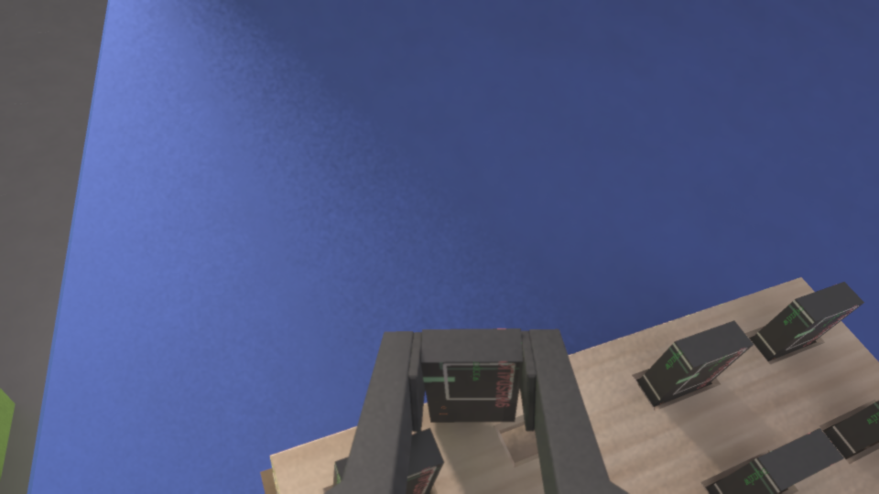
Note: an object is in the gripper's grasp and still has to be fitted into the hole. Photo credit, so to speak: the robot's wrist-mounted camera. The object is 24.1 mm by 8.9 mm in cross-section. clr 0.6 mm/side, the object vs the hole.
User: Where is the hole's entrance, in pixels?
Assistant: (544, 430)
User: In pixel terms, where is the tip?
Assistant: (472, 407)
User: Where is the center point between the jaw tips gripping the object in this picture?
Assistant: (471, 357)
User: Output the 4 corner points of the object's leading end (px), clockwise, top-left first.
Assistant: (431, 393), (512, 392), (514, 422), (430, 422)
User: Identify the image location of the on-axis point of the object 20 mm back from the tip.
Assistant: (471, 377)
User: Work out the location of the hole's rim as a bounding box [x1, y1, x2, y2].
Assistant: [500, 402, 588, 461]
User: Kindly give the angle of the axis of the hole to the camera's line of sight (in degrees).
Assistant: 29
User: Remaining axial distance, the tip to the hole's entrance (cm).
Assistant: 0.4 cm
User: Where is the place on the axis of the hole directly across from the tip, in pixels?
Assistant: (548, 425)
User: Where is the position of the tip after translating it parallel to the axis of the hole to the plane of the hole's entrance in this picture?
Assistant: (469, 412)
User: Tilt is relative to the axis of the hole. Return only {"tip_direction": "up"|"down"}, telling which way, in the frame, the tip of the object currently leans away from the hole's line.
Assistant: {"tip_direction": "up"}
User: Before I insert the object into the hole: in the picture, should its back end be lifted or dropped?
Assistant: Lifted
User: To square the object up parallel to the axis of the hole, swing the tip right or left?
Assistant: Left
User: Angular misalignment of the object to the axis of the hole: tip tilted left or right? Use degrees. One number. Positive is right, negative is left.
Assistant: 12
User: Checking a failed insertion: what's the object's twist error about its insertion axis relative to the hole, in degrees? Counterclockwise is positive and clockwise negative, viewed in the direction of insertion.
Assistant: -24°
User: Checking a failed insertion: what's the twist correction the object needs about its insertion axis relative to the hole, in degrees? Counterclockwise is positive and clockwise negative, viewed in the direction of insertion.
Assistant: 24°
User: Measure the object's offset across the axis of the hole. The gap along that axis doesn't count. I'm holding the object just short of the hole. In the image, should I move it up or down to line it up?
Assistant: down
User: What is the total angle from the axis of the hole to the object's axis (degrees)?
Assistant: 12
